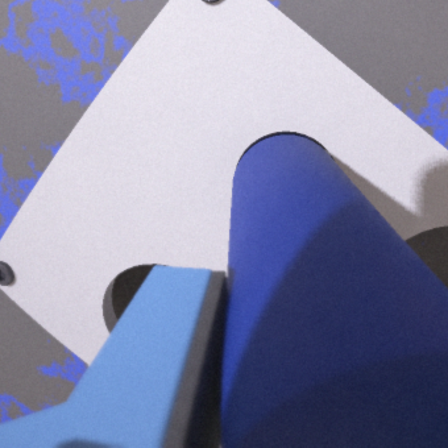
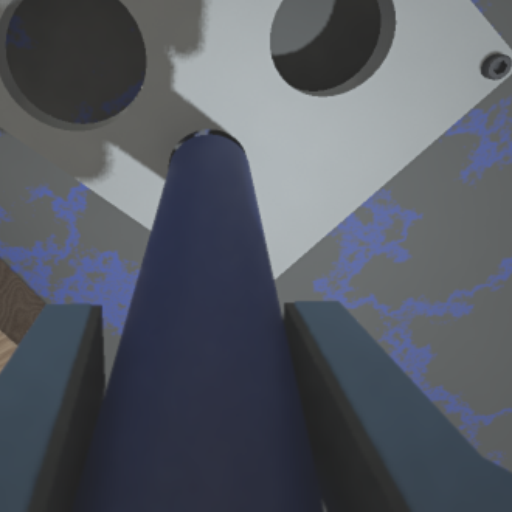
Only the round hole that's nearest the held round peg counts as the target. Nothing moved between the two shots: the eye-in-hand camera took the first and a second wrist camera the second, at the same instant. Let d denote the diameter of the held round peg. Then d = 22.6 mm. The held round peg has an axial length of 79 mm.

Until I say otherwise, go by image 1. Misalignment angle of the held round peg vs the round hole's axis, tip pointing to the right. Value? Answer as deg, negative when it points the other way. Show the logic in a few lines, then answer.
Tip at (286, 187)
50 mm back along its center line: (324, 297)
If it were straight, that would be at (267, 301)
The difference has a component of 55.5 px to the right
At about 8.71 px/mm, that's 55.5 / 8.71 = 6.4 mm
Its tail end leans asin(6.4 / 50) = 7° that way, so its tip points to the left
So: -7
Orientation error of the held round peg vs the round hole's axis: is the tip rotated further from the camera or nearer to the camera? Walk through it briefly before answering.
Tip at (286, 187)
50 mm back along its center line: (324, 297)
If it were straight, that would be at (267, 301)
The difference has a component of 10.5 px nearer to the camera
At about 7.4 px/mm, that's 10.5 / 7.4 = 1.4 mm
Its tail end leans asin(1.4 / 50) = 2° that way, so its tip points further from the camera
So: Further
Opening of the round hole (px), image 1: (286, 183)
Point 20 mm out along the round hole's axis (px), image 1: (281, 212)
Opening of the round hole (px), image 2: (208, 166)
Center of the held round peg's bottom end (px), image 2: (209, 172)
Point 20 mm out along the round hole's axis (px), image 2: (217, 201)
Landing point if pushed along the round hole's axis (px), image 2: (207, 166)
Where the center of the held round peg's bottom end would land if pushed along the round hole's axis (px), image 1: (287, 183)
